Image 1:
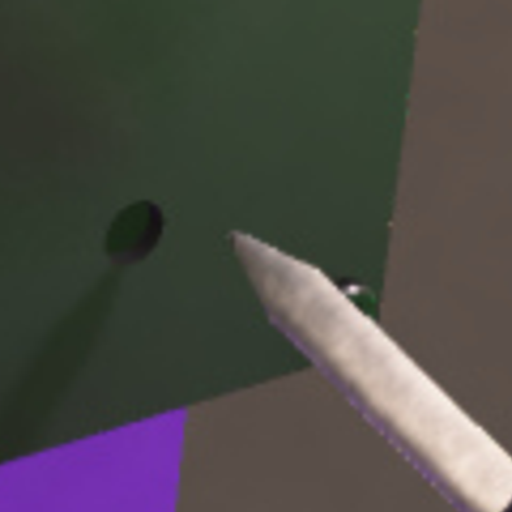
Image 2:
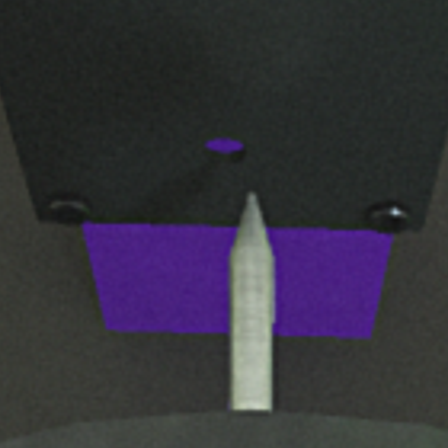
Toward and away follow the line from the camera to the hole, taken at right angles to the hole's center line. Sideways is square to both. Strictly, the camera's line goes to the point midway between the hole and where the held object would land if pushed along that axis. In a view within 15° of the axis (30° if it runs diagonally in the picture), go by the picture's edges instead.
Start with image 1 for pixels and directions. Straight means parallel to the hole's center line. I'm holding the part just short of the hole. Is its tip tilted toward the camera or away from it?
Toward the camera.

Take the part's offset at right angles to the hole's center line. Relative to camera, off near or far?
Far

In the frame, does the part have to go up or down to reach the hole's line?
It has to go down in the frame.

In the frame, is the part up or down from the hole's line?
It's up from the line in the frame.

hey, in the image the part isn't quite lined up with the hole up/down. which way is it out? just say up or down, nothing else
up

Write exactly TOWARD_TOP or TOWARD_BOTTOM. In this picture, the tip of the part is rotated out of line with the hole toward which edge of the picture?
TOWARD_TOP
